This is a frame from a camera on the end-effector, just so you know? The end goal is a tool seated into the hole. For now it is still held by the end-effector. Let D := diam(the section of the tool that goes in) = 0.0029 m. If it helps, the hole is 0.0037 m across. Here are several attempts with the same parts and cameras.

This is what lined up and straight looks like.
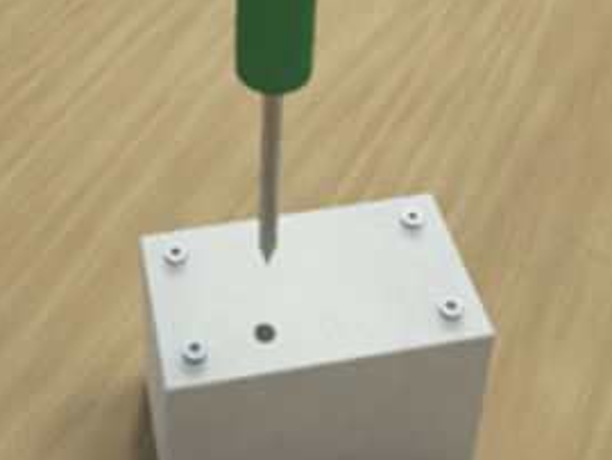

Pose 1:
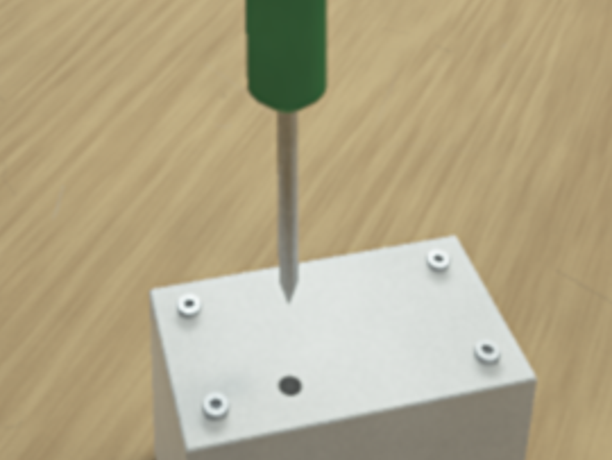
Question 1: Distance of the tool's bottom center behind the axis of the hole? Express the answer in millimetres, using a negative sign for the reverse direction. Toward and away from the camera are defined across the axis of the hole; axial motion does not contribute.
4.5
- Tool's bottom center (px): (288, 303)

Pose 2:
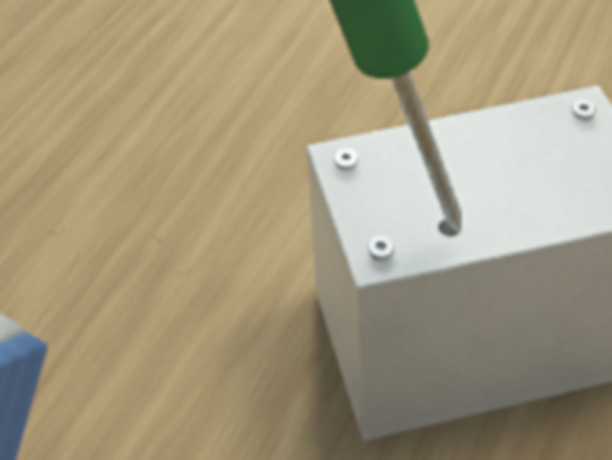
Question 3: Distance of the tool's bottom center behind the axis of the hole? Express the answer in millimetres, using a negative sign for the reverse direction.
-3.1
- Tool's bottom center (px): (460, 233)

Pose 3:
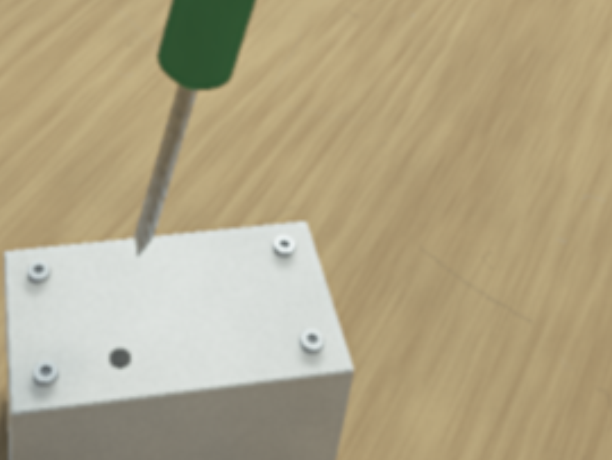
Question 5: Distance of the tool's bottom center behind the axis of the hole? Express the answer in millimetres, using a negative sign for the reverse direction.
4.5
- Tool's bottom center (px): (137, 255)

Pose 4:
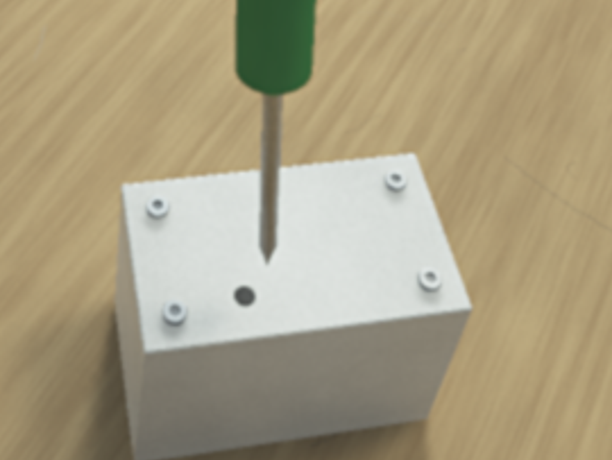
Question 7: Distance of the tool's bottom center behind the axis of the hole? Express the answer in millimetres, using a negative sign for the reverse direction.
-0.6
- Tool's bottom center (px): (267, 264)

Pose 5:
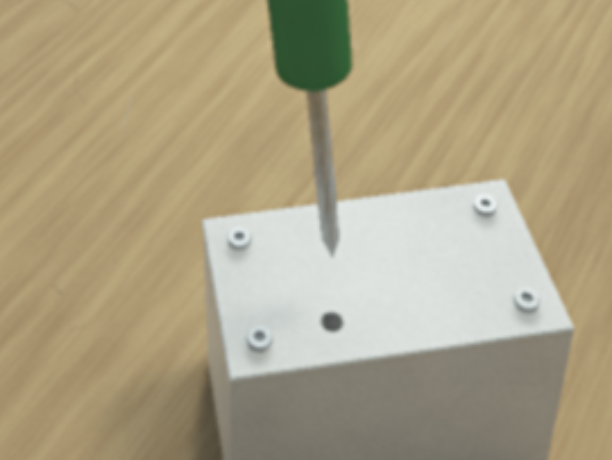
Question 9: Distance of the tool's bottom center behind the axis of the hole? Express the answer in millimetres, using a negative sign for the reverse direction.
4.6
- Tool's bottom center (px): (332, 256)

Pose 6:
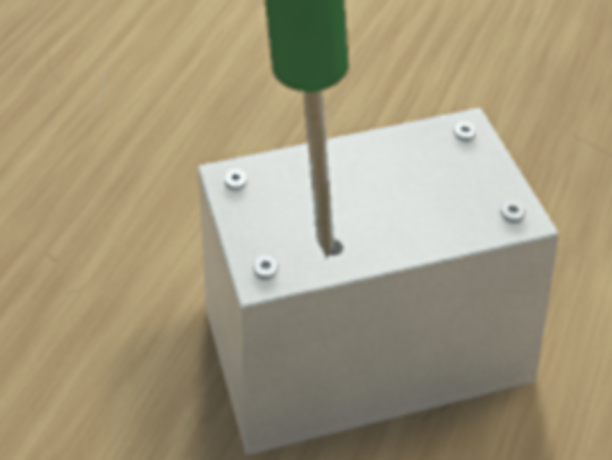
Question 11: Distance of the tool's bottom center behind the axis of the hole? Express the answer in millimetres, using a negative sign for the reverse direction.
-7.0
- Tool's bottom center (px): (326, 258)

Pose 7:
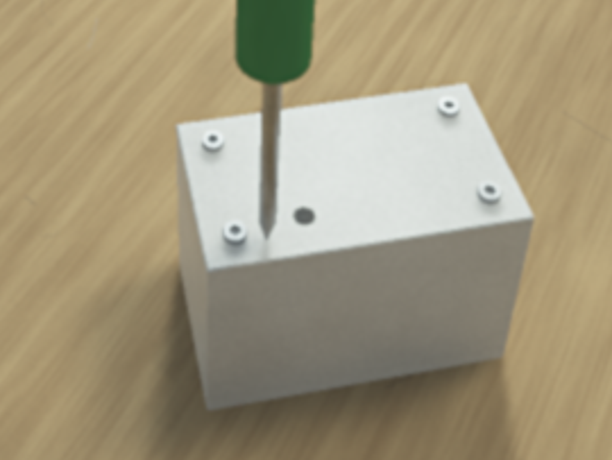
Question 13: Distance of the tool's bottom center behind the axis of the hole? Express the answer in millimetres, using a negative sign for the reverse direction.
-5.1
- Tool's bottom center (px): (266, 239)
